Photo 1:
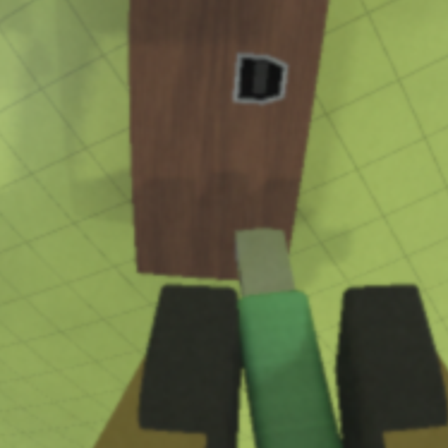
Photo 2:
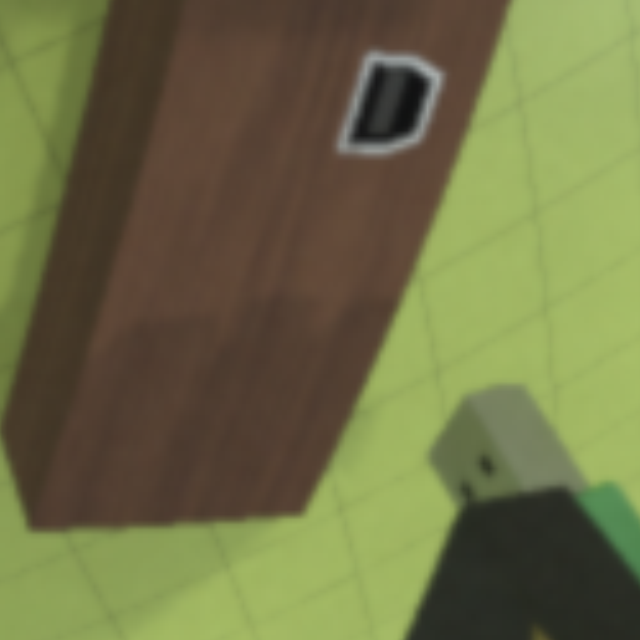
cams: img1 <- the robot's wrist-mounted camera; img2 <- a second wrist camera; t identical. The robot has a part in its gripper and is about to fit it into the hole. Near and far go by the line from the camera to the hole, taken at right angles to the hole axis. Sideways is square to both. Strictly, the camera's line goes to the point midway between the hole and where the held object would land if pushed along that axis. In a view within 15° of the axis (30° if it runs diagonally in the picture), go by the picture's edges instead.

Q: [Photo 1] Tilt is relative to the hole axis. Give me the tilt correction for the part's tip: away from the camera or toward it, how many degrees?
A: Away from the camera, 11.7°
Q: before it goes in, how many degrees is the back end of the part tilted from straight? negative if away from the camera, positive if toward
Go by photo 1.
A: -11.7°
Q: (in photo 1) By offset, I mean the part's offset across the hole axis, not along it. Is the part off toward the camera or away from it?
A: away
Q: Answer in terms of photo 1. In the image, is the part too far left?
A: Yes
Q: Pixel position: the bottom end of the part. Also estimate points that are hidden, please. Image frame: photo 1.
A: [259, 242]
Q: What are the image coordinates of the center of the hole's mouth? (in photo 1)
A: [260, 79]
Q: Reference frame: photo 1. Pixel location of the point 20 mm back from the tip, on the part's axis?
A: [279, 359]
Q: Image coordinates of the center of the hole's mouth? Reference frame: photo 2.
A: [392, 105]
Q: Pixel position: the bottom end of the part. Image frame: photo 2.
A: [477, 414]
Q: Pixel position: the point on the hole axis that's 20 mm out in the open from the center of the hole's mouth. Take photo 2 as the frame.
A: [507, 220]
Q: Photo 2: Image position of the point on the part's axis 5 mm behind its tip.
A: [506, 460]
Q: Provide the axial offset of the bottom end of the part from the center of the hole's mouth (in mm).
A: 25.8 mm
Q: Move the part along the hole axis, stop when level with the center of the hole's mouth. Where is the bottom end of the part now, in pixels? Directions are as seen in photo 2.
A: [347, 244]
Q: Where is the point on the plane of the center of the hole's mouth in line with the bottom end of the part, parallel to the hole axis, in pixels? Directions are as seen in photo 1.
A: [255, 148]
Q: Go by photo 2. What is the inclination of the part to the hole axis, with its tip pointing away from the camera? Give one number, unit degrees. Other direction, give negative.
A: -12.2
